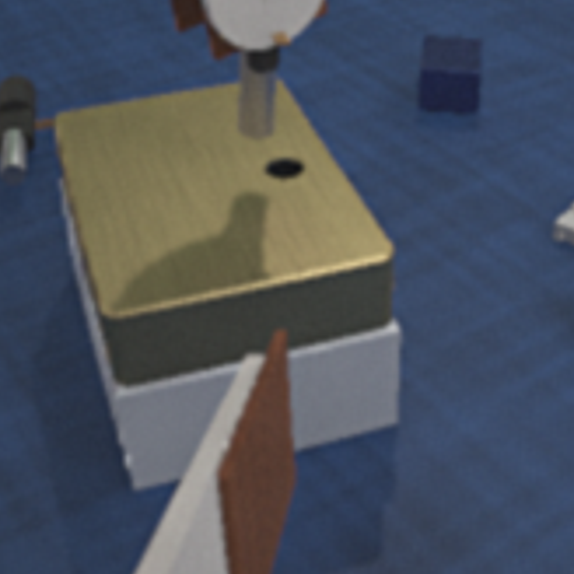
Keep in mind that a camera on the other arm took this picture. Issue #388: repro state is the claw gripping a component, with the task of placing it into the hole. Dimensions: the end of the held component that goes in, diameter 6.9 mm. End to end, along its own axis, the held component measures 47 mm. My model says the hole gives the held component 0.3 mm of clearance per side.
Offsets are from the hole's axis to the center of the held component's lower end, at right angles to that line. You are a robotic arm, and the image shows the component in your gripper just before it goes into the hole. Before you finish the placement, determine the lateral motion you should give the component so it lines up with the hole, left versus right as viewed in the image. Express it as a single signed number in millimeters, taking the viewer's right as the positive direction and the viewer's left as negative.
+5 mm
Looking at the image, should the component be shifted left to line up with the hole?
No
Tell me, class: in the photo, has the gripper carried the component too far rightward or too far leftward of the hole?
It has carried it too far leftward.
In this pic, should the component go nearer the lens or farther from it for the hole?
Farther
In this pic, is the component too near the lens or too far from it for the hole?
Too near
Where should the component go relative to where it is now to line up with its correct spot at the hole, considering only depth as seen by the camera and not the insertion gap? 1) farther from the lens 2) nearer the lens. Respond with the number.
1
